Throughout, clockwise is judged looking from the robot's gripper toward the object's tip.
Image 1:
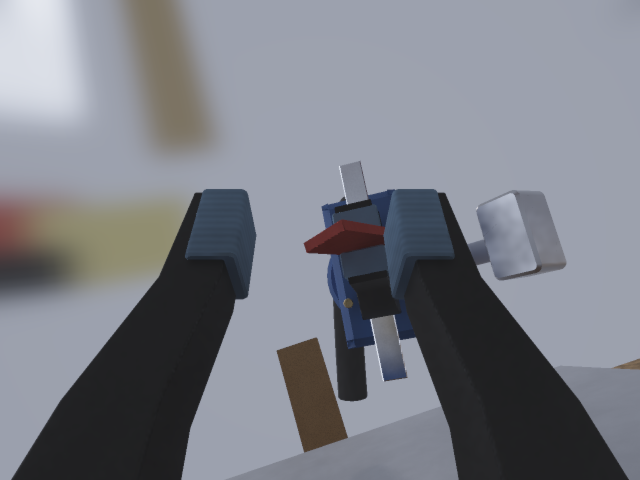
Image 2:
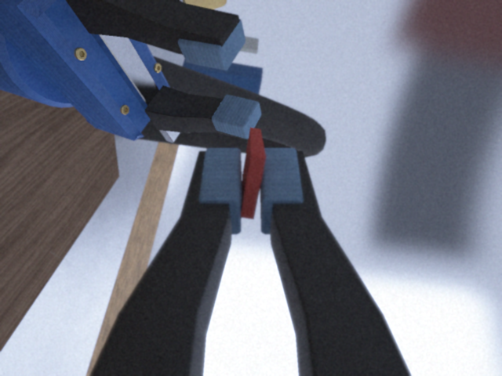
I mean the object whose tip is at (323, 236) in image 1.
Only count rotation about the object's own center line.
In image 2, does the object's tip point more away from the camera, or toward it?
away

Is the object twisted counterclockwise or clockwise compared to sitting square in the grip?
clockwise
